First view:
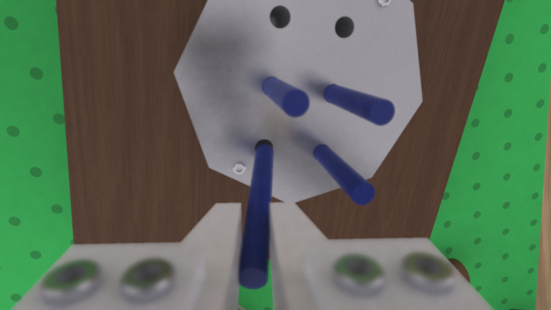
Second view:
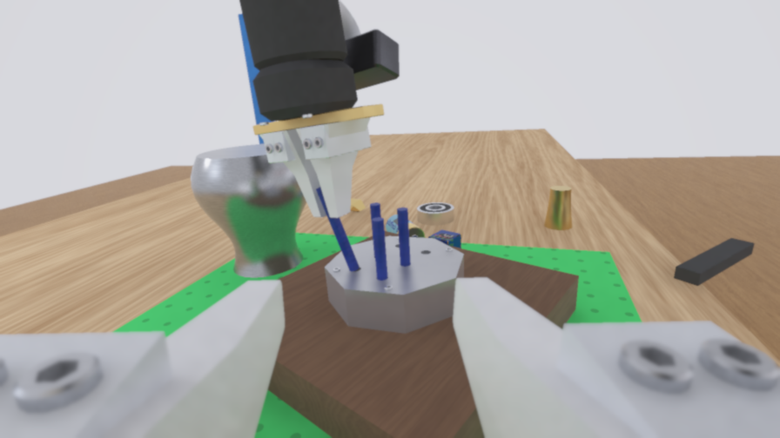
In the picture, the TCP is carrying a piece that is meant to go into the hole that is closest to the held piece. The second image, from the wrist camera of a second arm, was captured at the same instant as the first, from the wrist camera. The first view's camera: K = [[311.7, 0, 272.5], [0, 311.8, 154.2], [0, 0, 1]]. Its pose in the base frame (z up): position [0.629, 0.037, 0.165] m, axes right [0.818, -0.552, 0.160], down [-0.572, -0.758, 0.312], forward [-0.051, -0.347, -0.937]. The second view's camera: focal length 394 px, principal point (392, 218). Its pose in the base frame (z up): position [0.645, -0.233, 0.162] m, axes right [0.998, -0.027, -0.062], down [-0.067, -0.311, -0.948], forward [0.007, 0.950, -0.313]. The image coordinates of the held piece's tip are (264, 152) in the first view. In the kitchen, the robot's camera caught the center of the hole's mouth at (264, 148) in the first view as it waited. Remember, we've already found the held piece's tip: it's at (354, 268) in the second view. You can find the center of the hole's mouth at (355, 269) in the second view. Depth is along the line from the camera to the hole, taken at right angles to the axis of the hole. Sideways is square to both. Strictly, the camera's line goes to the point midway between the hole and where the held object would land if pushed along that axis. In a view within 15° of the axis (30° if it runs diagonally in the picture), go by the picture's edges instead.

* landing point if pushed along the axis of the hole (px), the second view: (354, 269)

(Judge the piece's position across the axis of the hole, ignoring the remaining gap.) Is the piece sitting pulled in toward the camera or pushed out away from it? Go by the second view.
Pulled in toward the camera, 1.0 mm.

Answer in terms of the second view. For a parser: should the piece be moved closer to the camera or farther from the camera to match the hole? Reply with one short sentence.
It should be moved farther from the camera.
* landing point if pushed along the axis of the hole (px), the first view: (264, 151)
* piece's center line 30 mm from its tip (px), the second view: (337, 227)

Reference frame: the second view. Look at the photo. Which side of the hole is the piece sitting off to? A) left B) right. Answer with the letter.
A

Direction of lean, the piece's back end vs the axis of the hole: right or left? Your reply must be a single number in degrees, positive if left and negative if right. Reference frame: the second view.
14.8

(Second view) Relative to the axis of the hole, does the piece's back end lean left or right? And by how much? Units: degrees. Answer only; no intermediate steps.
left, 14.8°
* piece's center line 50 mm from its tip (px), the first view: (254, 253)
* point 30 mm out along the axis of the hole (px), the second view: (351, 225)
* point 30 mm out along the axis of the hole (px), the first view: (277, 178)
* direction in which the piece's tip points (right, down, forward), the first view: [0.02, -0.48, 0.87]

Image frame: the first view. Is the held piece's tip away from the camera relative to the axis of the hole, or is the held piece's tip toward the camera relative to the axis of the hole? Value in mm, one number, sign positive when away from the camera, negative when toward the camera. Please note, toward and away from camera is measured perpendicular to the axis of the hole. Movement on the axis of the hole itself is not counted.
1.2

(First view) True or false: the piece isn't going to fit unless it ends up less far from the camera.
True
